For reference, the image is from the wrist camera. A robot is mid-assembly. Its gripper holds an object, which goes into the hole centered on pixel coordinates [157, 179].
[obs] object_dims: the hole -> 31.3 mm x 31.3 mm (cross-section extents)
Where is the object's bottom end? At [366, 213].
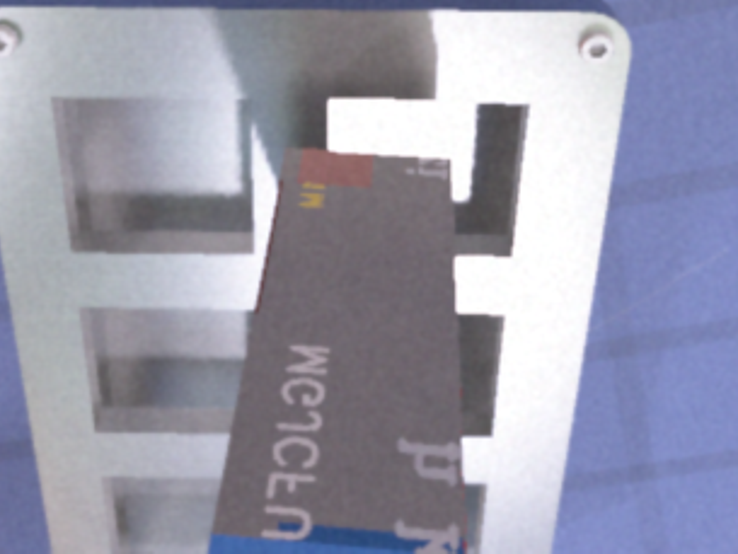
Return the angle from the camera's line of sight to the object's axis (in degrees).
41.5°
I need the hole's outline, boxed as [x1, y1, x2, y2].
[50, 97, 255, 255]
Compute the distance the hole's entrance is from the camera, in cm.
17.2 cm
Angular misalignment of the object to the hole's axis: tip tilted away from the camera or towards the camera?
towards
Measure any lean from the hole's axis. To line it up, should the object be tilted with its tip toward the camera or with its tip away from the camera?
Tilt it 2.6° with its tip away from the camera.
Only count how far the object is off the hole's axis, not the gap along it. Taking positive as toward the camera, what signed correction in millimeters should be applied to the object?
-4.7 mm
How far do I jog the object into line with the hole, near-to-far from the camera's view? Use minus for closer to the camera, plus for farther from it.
+4.7 mm
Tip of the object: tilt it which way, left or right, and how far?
4.2° to the left
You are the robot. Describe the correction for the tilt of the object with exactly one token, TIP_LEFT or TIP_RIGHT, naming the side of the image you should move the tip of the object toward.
TIP_LEFT
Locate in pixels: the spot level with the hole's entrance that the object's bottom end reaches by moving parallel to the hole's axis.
[364, 176]
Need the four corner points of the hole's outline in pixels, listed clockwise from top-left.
[50, 97], [251, 99], [255, 255], [71, 252]
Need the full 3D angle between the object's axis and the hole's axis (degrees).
4.9°
